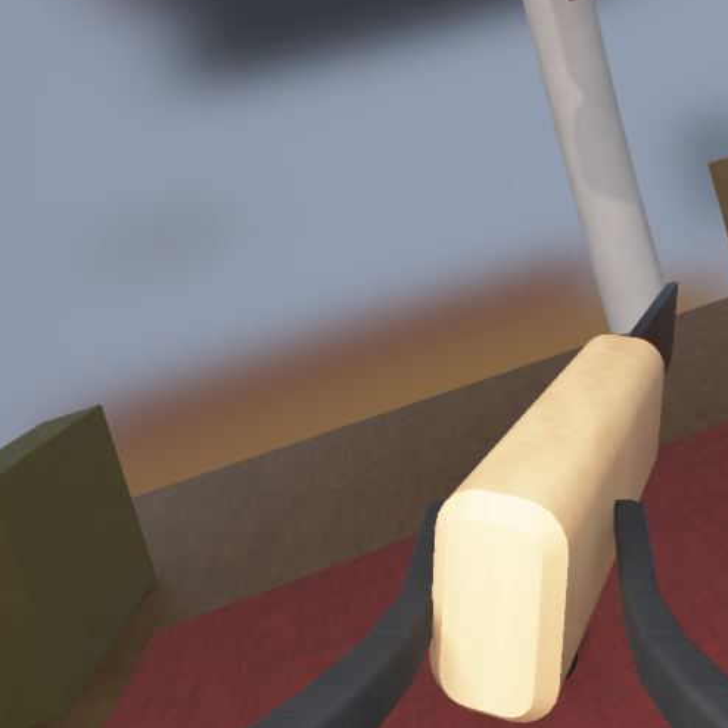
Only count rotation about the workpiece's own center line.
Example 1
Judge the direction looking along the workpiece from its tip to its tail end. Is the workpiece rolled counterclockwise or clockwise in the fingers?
Counterclockwise

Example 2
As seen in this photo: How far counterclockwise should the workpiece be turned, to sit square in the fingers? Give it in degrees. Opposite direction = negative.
3.8

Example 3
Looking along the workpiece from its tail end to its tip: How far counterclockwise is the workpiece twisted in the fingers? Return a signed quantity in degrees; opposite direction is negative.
-3.8
